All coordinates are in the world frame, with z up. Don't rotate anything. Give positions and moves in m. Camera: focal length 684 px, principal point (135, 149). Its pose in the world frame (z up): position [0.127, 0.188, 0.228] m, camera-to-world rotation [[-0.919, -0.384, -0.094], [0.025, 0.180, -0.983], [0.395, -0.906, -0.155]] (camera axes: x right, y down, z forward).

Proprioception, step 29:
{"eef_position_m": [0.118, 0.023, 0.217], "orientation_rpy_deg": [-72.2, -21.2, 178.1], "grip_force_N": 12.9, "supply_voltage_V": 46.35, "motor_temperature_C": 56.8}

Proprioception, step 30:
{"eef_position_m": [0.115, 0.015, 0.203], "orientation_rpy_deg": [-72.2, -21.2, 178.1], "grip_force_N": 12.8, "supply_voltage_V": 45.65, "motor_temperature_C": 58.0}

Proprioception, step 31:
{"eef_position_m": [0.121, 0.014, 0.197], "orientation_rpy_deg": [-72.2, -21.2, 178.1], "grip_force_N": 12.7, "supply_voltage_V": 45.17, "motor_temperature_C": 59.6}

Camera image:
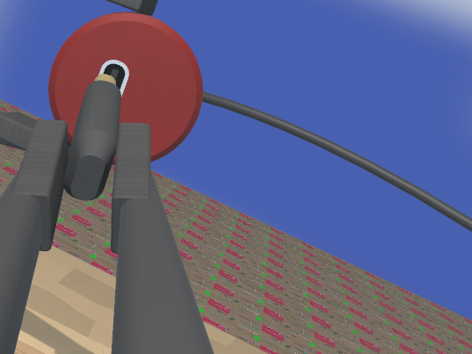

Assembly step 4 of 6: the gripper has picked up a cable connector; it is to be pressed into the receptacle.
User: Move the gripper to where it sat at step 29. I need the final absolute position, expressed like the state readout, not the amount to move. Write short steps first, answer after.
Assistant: Now at [0.121, 0.014, 0.197]
Move by [-0.003, 0.009, 0.020]
x: 0.121 - 0.003 = 0.118
y: 0.014 + 0.009 = 0.023
z: 0.197 + 0.020 = 0.217
Final answer: [0.118, 0.023, 0.217]
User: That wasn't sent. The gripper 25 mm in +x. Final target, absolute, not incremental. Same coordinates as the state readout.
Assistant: [0.146, 0.014, 0.197]
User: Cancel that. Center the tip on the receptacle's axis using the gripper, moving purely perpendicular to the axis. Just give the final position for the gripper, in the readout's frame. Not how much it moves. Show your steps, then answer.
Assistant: Now at [0.121, 0.014, 0.197]
Move by [-0.001, 0.000, 0.002]
x: 0.121 - 0.001 = 0.120
y: 0.014 + 0.000 = 0.014
z: 0.197 + 0.002 = 0.199
Final answer: [0.120, 0.014, 0.199]
